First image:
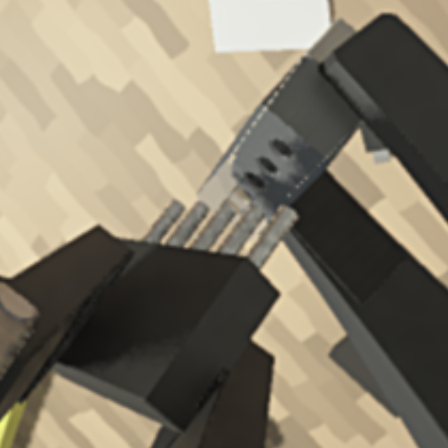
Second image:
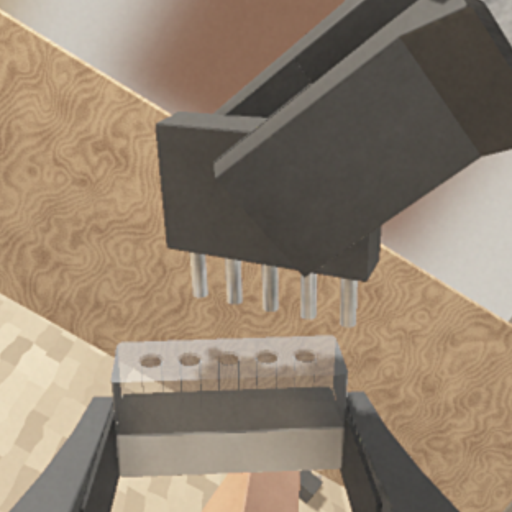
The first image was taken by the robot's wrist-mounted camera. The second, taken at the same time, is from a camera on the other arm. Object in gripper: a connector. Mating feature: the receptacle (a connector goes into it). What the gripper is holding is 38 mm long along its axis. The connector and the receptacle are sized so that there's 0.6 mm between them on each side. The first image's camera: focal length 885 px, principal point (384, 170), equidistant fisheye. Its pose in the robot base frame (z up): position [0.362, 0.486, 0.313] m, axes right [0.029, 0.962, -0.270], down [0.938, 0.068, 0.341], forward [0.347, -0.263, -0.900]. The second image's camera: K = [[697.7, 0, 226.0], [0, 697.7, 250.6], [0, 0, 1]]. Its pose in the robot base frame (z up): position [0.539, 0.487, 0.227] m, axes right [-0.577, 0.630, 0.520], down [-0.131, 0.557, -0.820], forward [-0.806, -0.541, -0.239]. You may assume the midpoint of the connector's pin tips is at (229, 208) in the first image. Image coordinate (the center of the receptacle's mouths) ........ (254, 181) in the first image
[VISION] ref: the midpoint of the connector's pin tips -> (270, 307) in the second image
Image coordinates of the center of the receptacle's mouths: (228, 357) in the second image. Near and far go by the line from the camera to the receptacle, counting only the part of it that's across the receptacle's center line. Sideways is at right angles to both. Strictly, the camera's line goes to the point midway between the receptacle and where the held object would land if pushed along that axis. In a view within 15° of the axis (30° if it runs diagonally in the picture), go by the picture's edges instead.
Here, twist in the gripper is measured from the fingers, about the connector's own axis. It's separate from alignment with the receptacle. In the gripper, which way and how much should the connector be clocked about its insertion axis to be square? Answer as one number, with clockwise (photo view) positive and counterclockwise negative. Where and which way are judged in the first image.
-28.3°
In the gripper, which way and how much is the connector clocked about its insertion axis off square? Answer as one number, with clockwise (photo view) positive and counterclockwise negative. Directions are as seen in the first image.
28.3°
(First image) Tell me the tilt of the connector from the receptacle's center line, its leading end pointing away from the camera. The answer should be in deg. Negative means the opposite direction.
-2.4
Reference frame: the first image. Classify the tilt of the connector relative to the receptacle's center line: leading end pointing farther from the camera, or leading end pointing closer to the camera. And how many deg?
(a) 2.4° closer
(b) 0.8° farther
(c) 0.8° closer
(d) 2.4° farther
a
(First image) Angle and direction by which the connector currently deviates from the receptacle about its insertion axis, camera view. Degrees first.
28.3° clockwise
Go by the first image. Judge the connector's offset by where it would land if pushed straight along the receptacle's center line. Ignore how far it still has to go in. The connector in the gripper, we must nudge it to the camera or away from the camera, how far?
Away from the camera, 8.7 mm.
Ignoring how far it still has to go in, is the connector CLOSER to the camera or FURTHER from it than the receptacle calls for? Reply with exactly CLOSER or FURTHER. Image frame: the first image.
CLOSER
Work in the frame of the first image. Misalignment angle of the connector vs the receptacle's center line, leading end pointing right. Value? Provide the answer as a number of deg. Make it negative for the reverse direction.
-2.8
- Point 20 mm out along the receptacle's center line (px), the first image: (189, 260)
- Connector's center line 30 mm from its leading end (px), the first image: (125, 348)
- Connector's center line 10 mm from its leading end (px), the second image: (269, 263)
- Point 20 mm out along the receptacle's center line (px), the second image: (227, 270)
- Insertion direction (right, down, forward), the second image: [0.01, 0.92, 0.39]
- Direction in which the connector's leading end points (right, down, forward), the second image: [0.05, 0.90, 0.44]
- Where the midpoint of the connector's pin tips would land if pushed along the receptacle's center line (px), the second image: (270, 355)
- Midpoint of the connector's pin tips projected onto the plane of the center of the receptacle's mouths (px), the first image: (266, 163)
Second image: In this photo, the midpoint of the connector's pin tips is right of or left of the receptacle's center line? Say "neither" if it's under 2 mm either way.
Right
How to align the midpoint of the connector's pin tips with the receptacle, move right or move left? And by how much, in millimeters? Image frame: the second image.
Left, 8.6 mm
